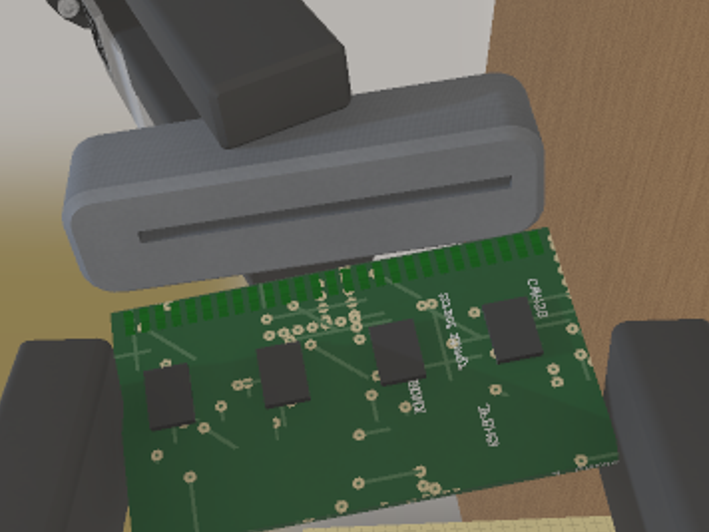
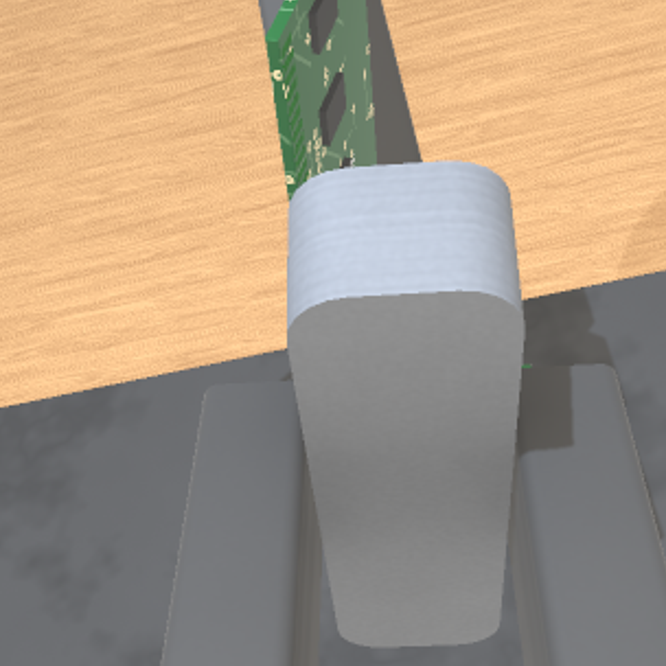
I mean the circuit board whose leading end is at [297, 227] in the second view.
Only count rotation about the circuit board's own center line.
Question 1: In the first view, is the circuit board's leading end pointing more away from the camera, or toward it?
Away

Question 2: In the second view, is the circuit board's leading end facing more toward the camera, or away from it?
Toward

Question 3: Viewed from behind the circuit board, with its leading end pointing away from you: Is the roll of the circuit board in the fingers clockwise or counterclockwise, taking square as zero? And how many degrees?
3° counterclockwise
